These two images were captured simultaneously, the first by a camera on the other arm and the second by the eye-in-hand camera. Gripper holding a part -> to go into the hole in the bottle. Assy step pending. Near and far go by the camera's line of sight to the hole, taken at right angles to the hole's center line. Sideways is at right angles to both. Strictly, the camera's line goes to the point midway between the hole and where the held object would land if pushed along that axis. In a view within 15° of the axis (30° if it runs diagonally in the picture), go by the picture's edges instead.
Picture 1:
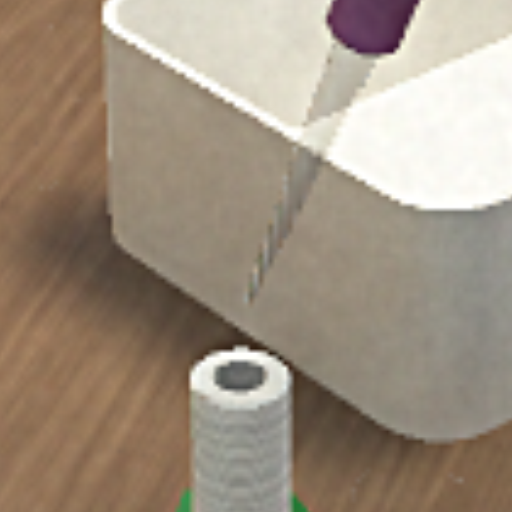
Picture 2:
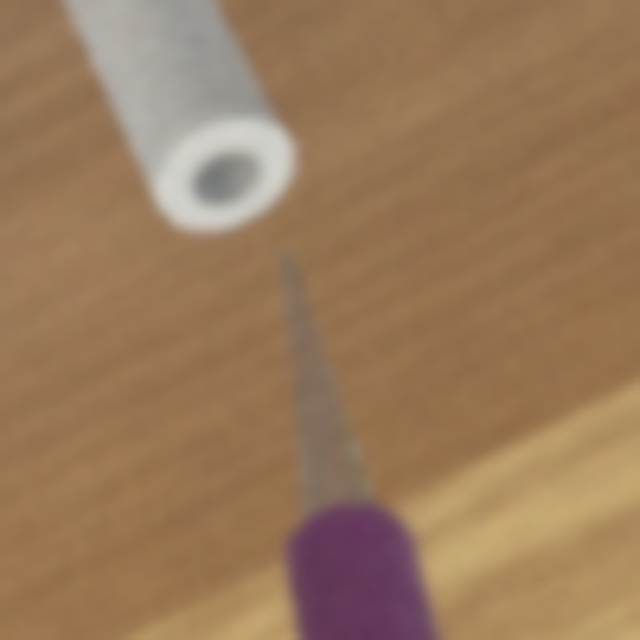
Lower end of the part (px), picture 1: (247, 302)
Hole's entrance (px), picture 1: (239, 376)
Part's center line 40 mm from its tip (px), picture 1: (368, 17)
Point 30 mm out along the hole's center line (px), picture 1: (237, 167)
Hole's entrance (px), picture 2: (226, 178)
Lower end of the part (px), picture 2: (287, 257)
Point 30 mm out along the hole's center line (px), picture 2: (355, 436)
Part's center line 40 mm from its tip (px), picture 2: (353, 573)
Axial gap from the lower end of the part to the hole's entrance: 12 mm
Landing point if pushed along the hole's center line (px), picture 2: (237, 158)
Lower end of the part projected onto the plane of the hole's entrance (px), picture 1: (248, 386)
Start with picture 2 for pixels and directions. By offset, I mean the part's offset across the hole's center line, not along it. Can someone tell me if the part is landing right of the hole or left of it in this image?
It's landing right of it.
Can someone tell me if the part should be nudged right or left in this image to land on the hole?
It should be nudged left.
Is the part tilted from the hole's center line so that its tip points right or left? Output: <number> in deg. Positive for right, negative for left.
8
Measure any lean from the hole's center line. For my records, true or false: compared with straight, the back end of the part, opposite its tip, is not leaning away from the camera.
True
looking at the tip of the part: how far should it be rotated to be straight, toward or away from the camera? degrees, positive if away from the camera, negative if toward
-19°
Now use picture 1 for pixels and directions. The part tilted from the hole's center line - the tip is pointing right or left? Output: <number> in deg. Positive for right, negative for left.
-20
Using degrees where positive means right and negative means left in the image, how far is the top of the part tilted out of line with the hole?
20°
